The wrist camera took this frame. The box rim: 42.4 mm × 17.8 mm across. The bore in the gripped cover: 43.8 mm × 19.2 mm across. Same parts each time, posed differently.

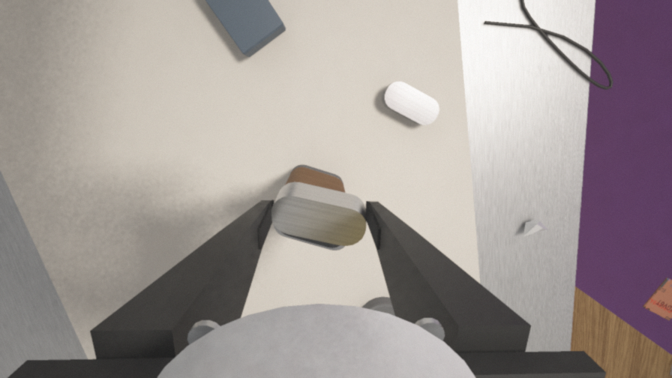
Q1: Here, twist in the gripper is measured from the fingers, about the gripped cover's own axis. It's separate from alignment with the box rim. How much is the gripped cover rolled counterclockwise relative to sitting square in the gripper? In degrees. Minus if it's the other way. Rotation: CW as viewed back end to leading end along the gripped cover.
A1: -11.0
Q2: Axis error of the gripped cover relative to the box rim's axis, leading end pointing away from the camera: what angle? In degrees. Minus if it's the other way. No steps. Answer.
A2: -12.7
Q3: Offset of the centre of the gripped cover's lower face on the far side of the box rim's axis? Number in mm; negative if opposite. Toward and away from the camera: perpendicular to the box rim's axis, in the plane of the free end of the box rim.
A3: -14.1
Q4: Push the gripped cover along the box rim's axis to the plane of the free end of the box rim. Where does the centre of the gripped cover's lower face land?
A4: (321, 204)

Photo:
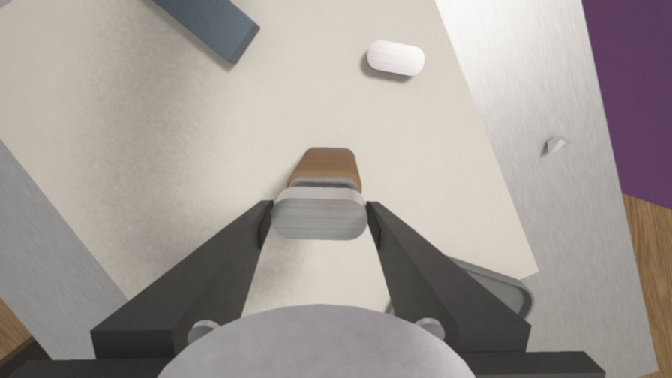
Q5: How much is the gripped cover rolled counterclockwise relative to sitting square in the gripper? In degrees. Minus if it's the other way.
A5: 0.3
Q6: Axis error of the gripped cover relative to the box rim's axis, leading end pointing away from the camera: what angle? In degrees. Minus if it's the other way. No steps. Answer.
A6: -5.0
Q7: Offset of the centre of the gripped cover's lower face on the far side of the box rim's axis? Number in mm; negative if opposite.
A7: -0.5
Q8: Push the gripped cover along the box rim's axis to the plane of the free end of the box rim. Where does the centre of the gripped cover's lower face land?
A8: (323, 195)

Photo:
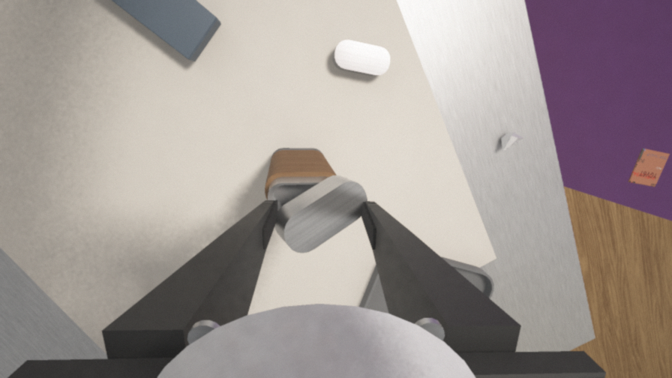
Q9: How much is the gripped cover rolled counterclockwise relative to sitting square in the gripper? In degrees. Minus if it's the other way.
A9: 26.3
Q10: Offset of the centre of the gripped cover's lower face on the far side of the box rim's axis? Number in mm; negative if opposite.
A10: 0.8
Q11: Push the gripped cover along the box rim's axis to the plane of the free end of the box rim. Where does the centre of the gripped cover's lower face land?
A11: (312, 197)

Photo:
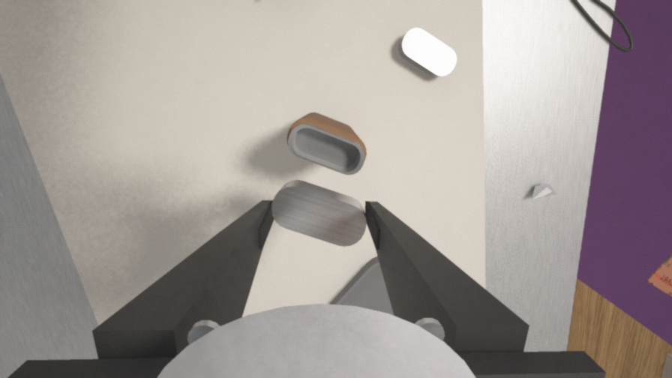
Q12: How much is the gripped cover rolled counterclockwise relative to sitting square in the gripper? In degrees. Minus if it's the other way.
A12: -17.3
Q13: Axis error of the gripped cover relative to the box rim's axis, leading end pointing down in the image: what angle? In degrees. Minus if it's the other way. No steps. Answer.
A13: 1.4
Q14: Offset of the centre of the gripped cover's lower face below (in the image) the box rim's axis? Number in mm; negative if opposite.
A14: 28.3
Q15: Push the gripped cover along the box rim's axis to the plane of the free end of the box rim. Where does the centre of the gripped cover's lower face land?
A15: (321, 201)

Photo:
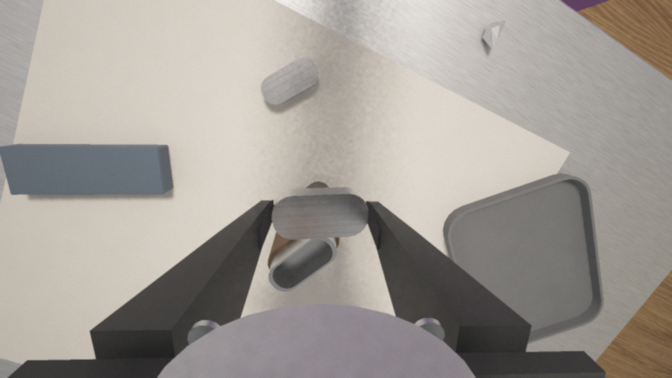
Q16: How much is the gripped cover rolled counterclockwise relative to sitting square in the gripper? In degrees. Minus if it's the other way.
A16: 2.0
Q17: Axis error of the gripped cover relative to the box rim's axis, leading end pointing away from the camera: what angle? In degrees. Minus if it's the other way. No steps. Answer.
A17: 2.0
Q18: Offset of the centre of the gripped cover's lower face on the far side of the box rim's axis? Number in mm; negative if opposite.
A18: -33.5
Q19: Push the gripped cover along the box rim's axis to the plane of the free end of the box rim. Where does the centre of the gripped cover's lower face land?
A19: (319, 207)

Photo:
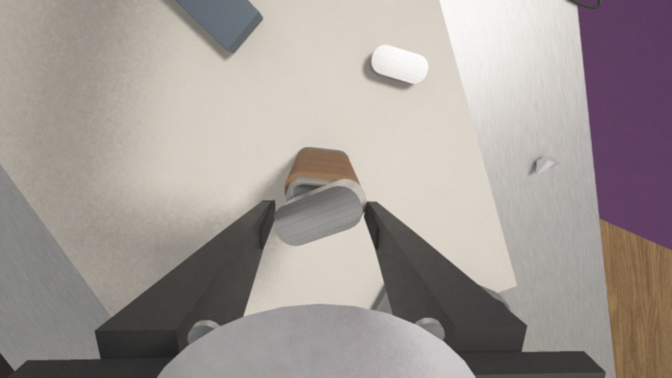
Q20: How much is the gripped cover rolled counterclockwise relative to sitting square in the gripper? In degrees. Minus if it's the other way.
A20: 24.8
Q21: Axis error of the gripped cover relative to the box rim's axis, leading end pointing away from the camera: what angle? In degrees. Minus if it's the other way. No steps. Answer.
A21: 1.8
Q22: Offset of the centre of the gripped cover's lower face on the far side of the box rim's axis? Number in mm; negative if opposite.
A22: 0.0
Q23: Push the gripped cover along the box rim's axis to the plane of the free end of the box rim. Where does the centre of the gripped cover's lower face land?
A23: (324, 199)

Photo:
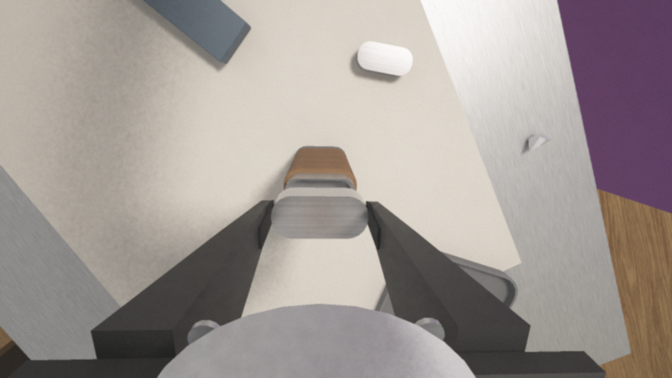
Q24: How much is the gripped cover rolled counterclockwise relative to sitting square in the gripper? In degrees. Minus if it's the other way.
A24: 0.0
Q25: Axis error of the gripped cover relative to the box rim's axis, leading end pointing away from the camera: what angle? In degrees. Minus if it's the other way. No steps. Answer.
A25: 0.0
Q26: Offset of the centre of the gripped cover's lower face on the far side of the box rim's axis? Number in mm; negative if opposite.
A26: 0.0
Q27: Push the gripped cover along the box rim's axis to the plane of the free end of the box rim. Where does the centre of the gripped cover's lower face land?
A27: (320, 192)
